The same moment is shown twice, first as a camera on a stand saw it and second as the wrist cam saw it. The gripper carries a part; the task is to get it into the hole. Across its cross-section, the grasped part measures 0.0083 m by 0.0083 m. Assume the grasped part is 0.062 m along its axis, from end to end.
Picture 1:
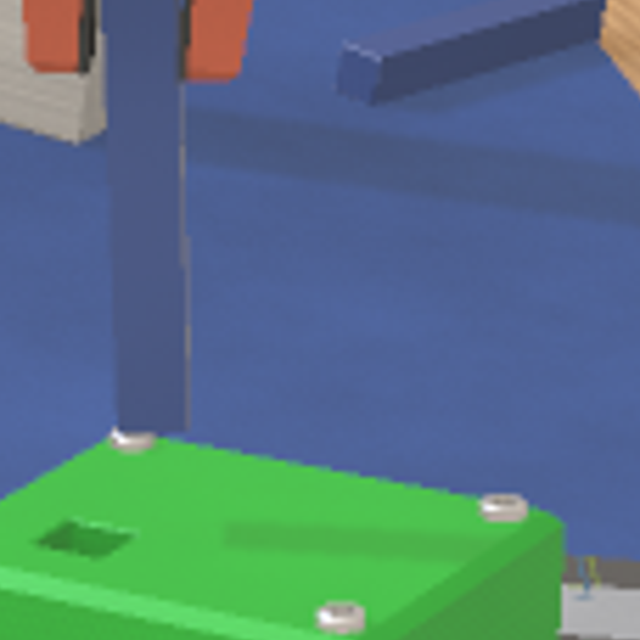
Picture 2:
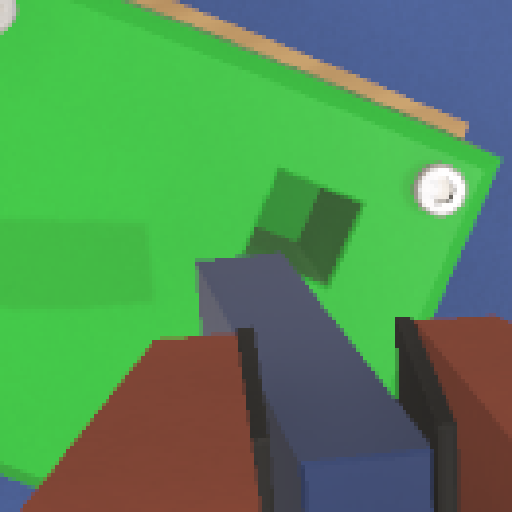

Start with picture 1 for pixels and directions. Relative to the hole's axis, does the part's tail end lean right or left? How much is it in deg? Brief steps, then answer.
Leading end at (154, 423)
30 mm back along its center line: (146, 175)
If it were straight, that would be at (158, 177)
The difference has a component of 12.0 px left
At about 8.76 px/mm, that's 12.0 / 8.76 = 1.4 mm
Its tail end leans asin(1.4 / 30) = 3° that way, so its leading end points right
Answer: 3° left
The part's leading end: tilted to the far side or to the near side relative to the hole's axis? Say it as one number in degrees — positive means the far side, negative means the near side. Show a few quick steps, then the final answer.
If it were straight, the part would be seen about 71° from end-on
It's seen about 72° from end-on
Its tail end leans 72 - 71 = 1° to the far side, so its leading end points to the near side
Answer: -1
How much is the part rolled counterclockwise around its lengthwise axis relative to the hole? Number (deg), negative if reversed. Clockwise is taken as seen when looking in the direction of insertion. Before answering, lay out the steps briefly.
Across its leading end, its midline runs from (119, 424) to (190, 422)
Matched to the hole, that would run from (123, 419) to (186, 427)
So it's rolled about 27° counterclockwise
Answer: 27
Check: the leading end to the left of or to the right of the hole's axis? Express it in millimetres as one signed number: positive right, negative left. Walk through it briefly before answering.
Leading end at (154, 423), hole at (85, 538)
Gap along the axis ≈ 13.0 mm
Pushed straight in, it lands at (153, 527)
Its miss has a component of 68.1 px right
Scale that way ≈ 8.52 px/mm
Offset = 68.1 / 8.52 = 8.0 mm
Answer: 8.0
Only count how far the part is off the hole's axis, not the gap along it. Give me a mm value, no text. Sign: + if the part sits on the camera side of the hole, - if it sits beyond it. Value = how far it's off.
-3.6
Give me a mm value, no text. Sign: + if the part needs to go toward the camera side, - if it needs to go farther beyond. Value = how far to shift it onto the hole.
3.6
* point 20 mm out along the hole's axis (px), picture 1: (86, 377)
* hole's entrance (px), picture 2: (303, 228)
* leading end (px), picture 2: (241, 297)
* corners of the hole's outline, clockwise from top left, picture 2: (279, 170), (361, 204), (326, 286), (244, 253)
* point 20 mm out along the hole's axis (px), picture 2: (328, 263)
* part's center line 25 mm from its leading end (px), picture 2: (280, 365)
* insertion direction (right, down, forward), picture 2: [-0.08, -0.30, 0.95]
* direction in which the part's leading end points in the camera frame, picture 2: [-0.13, -0.32, 0.94]
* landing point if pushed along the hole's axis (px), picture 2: (231, 273)
